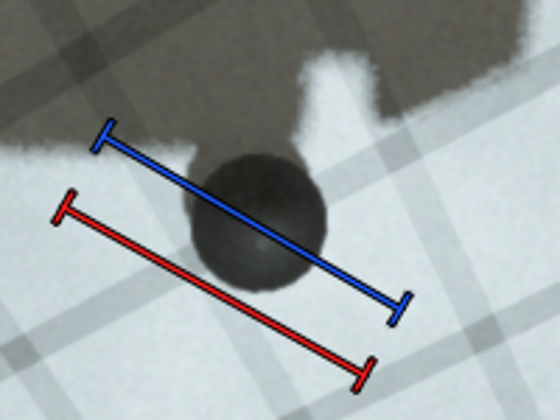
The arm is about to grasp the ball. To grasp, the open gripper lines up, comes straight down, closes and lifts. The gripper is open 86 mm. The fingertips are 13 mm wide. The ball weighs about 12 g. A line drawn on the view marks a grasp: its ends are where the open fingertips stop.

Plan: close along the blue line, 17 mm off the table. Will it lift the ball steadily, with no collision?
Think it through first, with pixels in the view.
Open fingertips: [103, 136] and [400, 309]
Way in: clear.
The fingers overlap it by 17 mm from their tips.
Width at the pads: 33 mm
Once gripped, the pads press on it head-on.
Weight: about 12 g
Center of mass: [258, 224], 1 mm horizontally from the middle of where it's gripped
The pads can hold that.
Answer: Yes.
